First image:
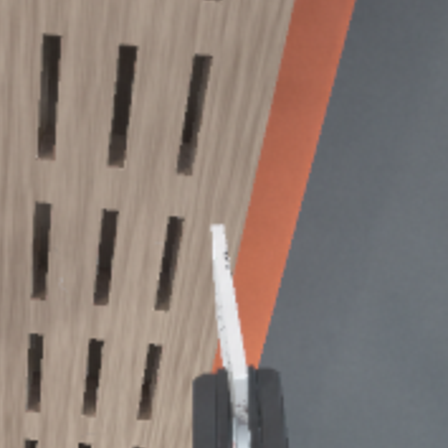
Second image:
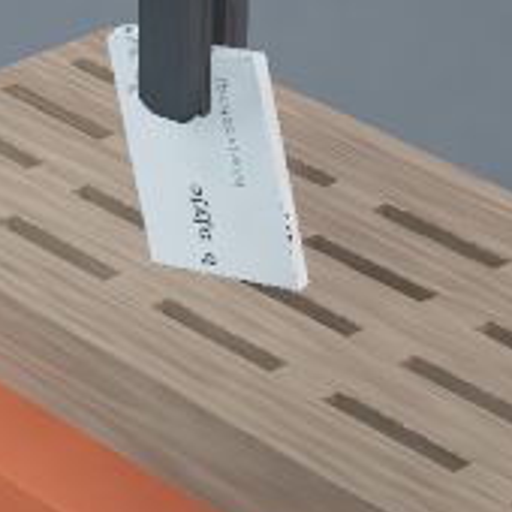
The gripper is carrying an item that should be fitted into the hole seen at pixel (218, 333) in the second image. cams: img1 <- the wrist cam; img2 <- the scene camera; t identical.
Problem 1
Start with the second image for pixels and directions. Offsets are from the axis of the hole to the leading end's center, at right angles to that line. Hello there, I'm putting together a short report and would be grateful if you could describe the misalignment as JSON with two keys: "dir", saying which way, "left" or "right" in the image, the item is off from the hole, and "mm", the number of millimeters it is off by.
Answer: {"dir": "right", "mm": 2.0}

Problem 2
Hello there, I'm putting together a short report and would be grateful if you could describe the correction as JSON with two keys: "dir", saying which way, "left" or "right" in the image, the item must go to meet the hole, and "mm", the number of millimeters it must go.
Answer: {"dir": "left", "mm": 2.0}

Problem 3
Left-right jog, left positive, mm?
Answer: 2.0 mm

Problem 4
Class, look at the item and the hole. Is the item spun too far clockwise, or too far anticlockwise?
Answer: anticlockwise

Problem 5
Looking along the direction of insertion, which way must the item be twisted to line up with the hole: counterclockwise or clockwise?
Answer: clockwise

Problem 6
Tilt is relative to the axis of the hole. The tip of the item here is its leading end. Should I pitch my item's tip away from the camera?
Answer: Yes.

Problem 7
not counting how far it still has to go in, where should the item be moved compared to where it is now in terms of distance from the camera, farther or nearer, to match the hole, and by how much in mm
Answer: farther, 15.2 mm

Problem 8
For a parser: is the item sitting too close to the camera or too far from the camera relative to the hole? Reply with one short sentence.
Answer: It is too close to the camera.

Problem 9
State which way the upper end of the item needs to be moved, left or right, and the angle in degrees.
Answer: Right, 7 degrees

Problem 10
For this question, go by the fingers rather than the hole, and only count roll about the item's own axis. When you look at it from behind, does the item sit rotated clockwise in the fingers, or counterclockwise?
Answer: clockwise
